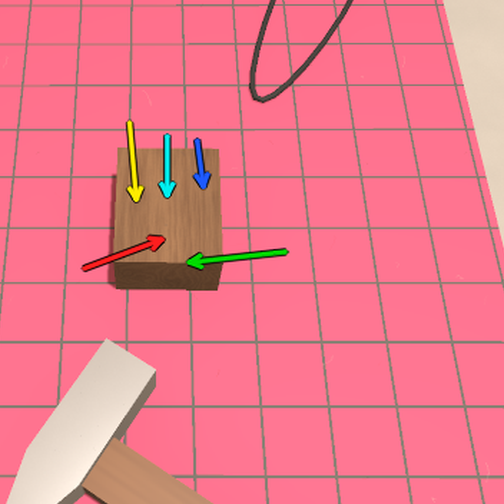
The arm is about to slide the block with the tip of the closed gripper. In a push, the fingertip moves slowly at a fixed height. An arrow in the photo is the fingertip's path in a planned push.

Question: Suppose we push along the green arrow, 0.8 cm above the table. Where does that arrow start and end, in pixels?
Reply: From (285, 251) to (189, 262)

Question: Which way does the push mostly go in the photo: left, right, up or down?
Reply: left

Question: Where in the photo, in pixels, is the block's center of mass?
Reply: (167, 219)

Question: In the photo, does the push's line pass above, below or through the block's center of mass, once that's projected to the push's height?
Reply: Below it

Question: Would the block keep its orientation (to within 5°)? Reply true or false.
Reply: false
